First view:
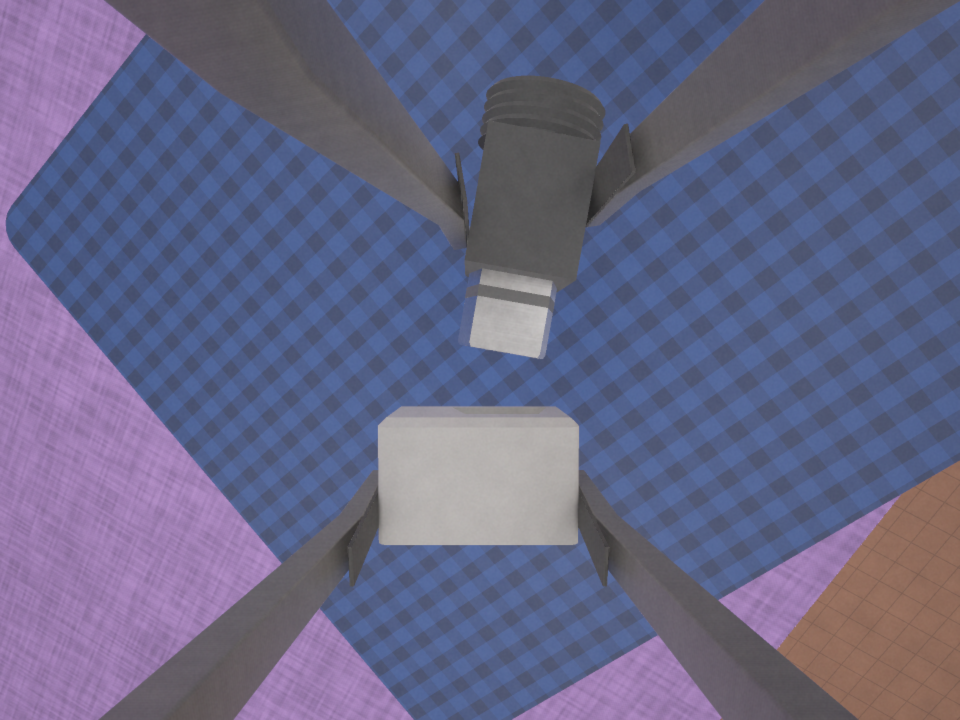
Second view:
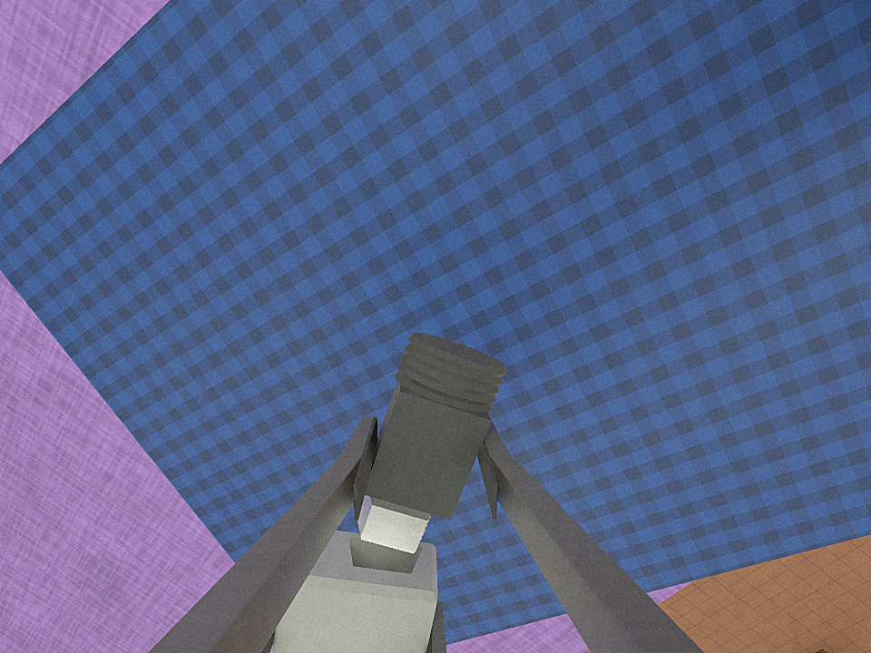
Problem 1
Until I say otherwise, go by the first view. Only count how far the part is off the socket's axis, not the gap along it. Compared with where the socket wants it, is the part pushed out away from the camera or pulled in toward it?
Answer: Pulled in

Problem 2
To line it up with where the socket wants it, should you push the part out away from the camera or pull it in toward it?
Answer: Push out

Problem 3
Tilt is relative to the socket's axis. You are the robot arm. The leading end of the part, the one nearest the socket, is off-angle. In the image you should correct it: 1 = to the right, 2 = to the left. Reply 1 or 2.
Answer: 1
